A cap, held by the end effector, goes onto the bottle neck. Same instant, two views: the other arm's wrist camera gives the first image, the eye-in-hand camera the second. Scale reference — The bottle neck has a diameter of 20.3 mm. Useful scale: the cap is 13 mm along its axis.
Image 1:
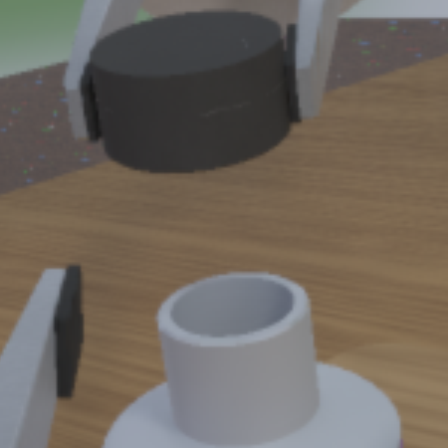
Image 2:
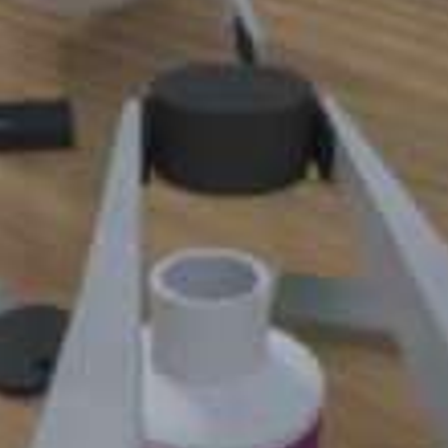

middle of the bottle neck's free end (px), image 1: [232, 306]
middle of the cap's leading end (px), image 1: [197, 136]
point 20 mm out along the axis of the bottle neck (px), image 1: [213, 168]
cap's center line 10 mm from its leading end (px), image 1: [188, 63]
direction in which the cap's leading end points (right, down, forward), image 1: [0.13, 0.90, 0.42]
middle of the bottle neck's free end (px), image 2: [210, 276]
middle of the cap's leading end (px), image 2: [230, 165]
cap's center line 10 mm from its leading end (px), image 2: [231, 104]
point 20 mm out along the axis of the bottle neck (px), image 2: [213, 166]
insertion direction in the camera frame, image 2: [0.01, 0.95, 0.31]
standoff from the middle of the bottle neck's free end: 22.4 mm
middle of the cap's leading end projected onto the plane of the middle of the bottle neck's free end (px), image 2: [226, 292]
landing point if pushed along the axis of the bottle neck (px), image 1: [218, 287]
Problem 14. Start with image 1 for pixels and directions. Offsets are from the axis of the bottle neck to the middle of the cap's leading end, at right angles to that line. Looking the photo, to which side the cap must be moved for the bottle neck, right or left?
Right
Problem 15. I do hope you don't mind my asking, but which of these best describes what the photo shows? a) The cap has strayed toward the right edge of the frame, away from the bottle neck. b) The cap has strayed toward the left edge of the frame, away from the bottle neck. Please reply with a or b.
b
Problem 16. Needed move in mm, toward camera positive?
5.9 mm
